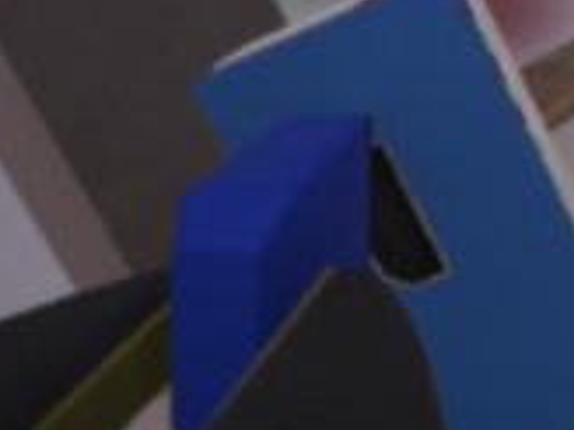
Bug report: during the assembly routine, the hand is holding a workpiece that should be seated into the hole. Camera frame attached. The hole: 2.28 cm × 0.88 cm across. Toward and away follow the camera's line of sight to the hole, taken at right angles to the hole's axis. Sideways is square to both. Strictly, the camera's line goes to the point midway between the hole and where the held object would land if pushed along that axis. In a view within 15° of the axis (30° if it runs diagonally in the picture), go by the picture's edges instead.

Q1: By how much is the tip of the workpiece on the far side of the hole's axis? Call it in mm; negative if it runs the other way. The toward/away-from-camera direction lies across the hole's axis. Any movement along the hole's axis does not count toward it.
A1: -4.4

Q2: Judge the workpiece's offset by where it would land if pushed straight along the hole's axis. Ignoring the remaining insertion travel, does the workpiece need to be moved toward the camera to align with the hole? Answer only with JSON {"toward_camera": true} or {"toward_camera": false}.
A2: {"toward_camera": false}

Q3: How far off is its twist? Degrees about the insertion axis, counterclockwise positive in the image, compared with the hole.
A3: -26

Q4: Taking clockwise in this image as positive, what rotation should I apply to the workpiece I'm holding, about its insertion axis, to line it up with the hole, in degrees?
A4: -26°

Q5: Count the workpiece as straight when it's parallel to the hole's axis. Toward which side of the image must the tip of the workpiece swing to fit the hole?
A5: Left

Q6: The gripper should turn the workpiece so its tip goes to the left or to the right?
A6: So the tip goes to the left.

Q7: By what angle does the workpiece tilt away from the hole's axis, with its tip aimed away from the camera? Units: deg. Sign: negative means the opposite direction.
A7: 2

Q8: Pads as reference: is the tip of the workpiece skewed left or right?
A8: left

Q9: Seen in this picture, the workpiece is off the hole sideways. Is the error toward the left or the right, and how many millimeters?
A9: Toward the left, 7.9 mm

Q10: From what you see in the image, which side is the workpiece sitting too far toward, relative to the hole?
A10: The left
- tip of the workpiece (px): (342, 190)
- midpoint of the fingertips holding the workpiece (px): (270, 297)
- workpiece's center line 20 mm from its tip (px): (301, 239)
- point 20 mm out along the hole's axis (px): (362, 275)
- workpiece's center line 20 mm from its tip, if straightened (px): (307, 246)
